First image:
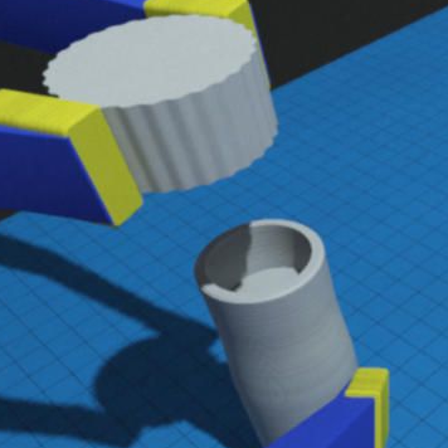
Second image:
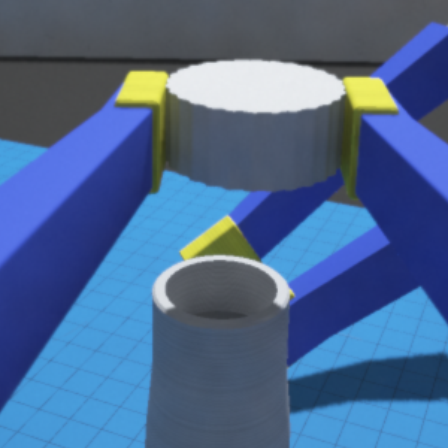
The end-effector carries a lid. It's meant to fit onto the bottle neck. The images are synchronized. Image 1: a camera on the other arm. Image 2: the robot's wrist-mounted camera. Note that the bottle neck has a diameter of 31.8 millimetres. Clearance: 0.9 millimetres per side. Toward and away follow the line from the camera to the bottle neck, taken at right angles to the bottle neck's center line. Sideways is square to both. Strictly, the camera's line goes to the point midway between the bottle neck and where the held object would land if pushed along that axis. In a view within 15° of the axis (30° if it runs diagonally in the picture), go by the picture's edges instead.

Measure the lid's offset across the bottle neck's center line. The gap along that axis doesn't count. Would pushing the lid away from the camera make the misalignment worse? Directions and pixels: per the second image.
No
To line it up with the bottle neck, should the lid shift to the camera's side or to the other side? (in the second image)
the other side
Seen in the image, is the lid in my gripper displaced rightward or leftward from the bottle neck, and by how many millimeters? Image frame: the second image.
Rightward, 6.2 mm
